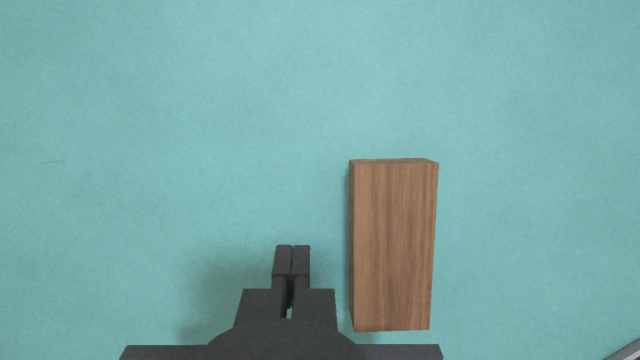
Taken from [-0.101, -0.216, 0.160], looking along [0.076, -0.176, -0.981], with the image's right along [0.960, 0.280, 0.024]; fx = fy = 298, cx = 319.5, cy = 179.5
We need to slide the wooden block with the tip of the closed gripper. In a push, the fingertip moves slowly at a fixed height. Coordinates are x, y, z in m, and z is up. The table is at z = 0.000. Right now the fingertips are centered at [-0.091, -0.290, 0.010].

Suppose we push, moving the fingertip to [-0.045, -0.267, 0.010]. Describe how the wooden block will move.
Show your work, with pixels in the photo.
The push goes from [293, 261] to [386, 244].
In the photo, it goes mostly right.
The center of mass is at [389, 244].
The push's line passes through the center of mass.
Pushing right, through the center of mass, slides it with almost no turn.
Answer: It slides along with almost no turn.

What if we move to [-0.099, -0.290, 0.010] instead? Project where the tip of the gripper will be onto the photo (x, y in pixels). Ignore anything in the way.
[279, 258]
